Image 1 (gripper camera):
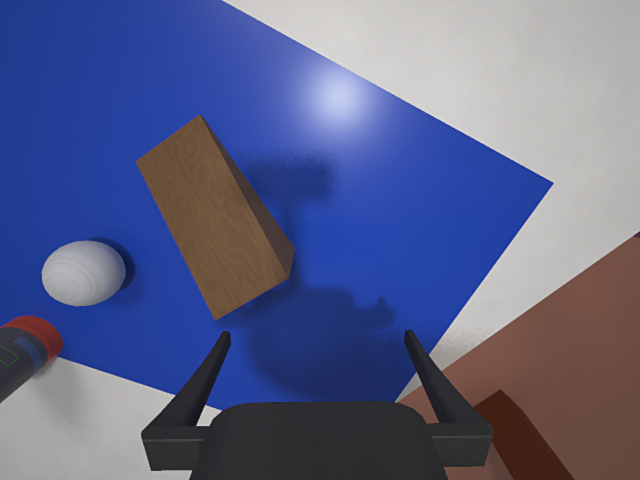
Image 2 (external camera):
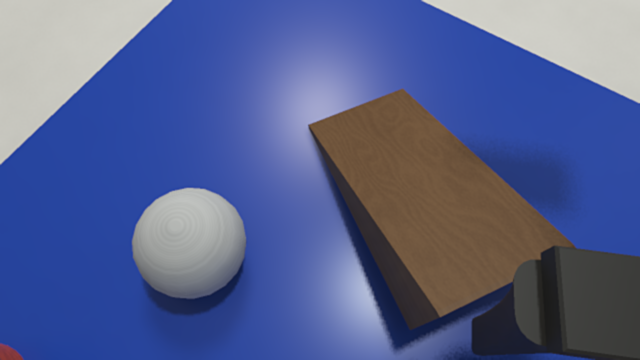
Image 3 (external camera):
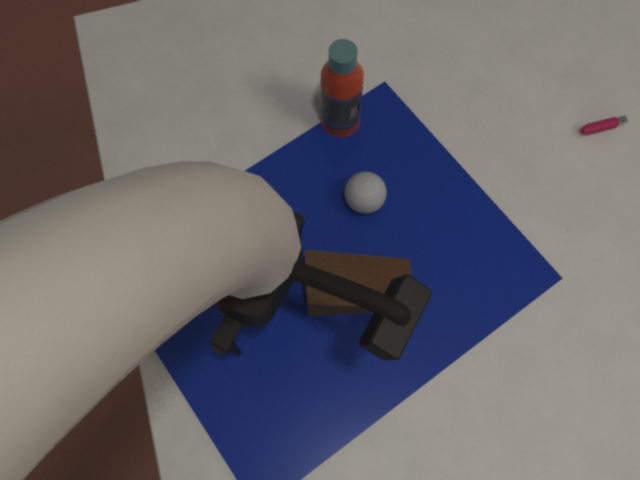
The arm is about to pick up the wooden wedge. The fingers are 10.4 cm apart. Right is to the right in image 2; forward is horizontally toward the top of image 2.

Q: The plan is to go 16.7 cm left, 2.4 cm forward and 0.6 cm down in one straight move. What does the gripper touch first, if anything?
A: Nothing
